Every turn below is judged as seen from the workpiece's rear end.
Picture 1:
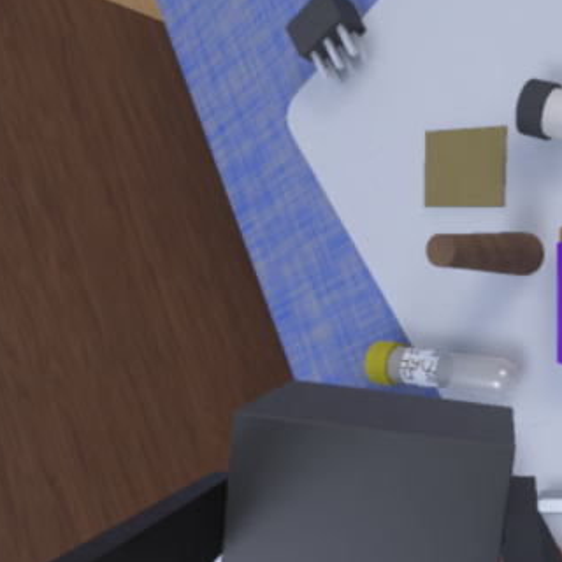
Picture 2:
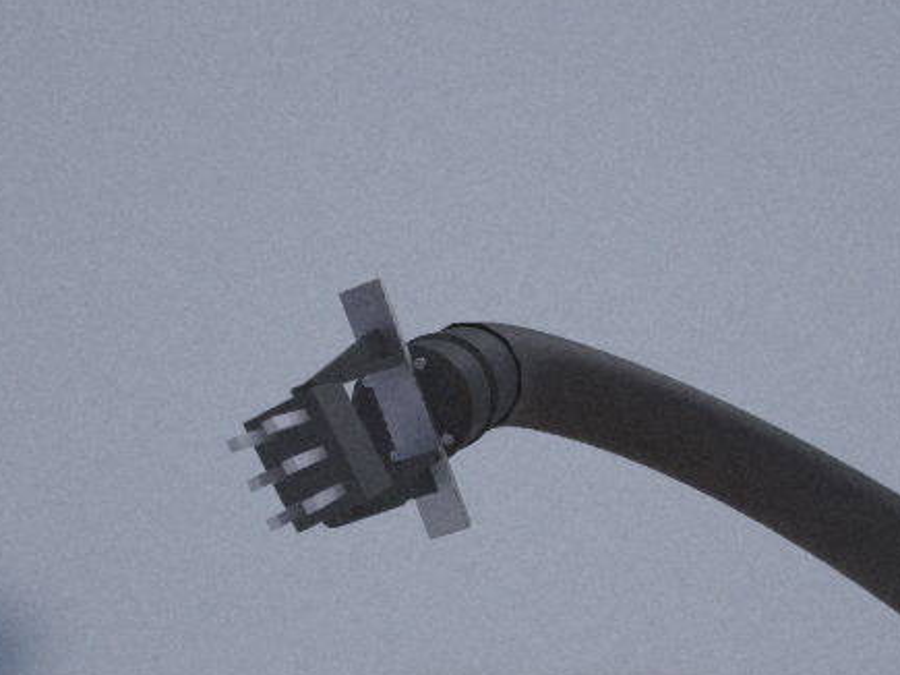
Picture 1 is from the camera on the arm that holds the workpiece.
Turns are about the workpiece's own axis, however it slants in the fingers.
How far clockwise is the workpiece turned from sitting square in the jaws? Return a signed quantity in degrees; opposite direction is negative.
7
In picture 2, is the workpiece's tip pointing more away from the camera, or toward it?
toward
